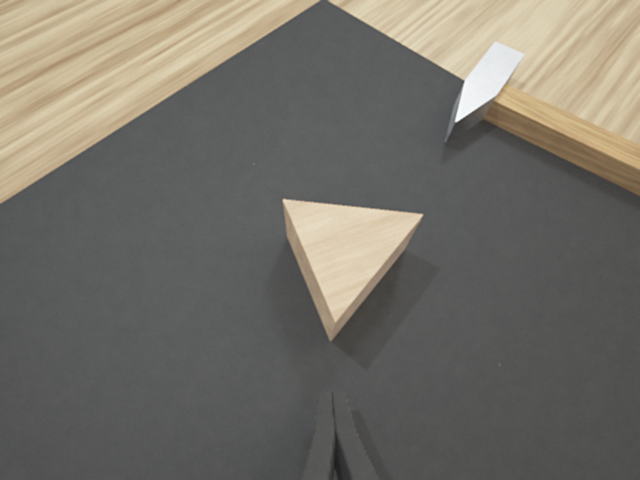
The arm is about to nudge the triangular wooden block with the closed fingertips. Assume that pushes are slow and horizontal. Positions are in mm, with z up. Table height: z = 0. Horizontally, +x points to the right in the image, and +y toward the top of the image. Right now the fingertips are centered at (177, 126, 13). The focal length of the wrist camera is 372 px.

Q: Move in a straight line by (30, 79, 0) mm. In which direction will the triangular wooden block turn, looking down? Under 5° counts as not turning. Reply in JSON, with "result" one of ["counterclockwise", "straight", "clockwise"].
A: {"result": "counterclockwise"}
